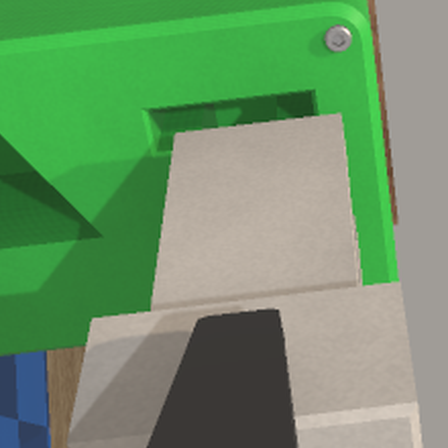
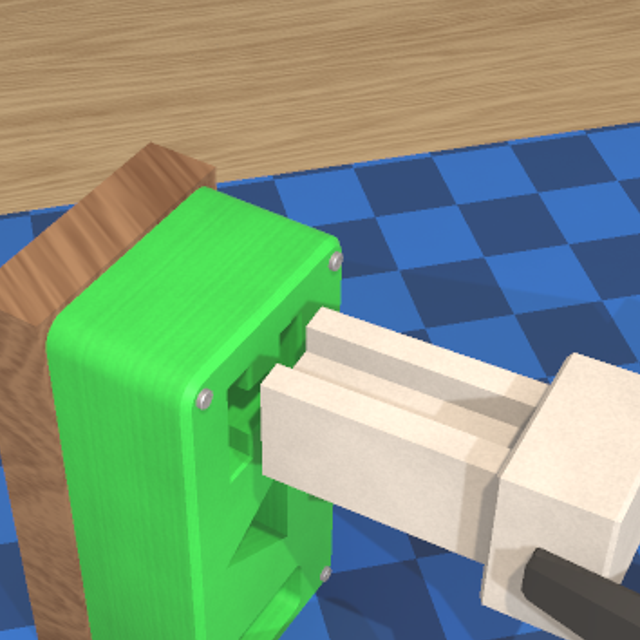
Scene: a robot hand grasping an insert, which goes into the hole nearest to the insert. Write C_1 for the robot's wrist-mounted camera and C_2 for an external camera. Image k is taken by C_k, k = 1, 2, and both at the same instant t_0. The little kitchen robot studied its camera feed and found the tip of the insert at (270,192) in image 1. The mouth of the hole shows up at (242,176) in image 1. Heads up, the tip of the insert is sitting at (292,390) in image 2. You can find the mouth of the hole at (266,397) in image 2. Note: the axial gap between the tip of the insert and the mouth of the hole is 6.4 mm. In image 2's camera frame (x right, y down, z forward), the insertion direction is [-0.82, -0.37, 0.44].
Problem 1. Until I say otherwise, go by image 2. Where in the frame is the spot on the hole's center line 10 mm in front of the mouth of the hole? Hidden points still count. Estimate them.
(305,415)

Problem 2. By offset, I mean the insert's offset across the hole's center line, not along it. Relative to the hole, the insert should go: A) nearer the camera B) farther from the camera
B

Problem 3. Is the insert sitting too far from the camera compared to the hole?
No

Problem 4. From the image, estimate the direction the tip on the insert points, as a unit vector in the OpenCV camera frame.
[-0.86, -0.32, 0.40]

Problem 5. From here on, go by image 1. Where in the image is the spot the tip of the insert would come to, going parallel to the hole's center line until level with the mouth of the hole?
(271,175)

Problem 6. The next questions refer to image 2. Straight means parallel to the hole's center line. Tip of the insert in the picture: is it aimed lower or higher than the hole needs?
lower

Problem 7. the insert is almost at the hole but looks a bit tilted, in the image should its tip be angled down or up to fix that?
its tip should be angled up.

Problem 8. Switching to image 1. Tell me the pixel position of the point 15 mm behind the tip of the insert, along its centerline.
(270,244)

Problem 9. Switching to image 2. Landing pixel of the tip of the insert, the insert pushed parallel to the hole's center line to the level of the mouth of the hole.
(267,379)

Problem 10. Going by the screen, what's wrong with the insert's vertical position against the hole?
It's high

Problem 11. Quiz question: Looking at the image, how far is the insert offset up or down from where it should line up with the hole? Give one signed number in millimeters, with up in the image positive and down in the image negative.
+3.6 mm

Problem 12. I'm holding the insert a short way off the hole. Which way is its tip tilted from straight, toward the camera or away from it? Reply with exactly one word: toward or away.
toward

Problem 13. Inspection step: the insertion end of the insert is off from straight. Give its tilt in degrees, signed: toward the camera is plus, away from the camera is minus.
2°

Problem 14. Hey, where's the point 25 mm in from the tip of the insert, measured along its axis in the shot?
(398,430)
